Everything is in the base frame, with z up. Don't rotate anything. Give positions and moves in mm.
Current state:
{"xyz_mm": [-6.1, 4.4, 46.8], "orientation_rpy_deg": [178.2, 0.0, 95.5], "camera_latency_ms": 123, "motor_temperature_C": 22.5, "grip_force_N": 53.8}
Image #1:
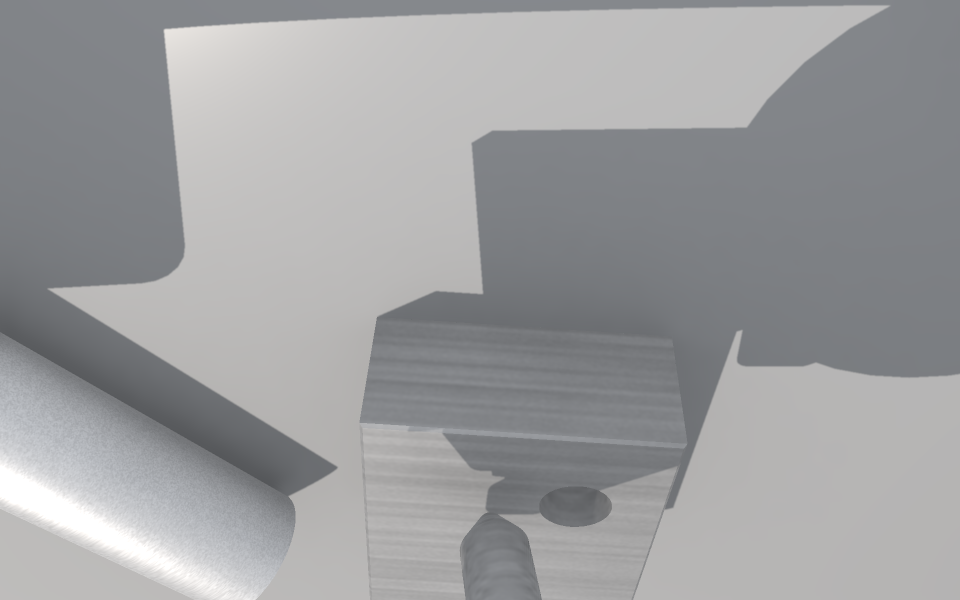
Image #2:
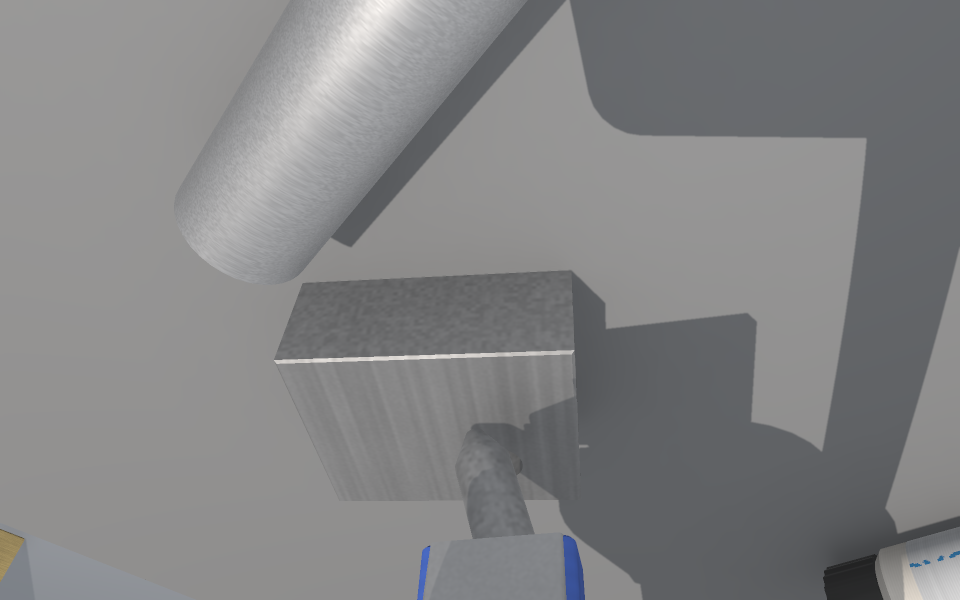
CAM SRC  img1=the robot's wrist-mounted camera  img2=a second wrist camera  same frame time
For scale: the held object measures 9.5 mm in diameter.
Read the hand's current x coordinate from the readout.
-6.1
